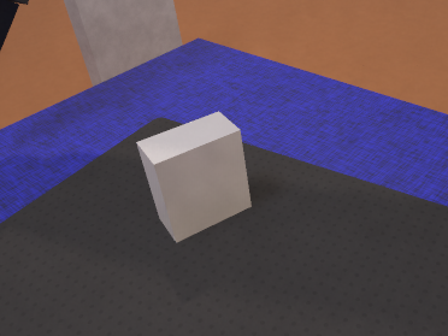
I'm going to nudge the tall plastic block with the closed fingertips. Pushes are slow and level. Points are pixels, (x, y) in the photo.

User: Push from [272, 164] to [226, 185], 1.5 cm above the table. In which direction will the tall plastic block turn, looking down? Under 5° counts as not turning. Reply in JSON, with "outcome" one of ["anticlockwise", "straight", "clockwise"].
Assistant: {"outcome": "straight"}
